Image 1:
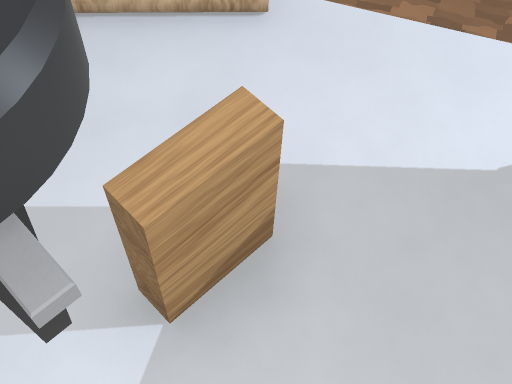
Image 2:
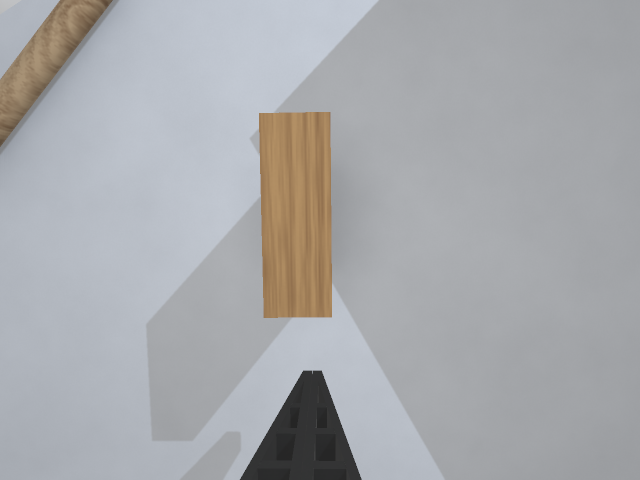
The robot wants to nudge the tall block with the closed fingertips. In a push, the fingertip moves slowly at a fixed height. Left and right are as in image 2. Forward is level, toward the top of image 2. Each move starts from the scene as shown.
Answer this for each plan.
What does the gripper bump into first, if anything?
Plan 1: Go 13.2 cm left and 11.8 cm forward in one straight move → Nothing
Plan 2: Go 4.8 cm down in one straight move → Nothing
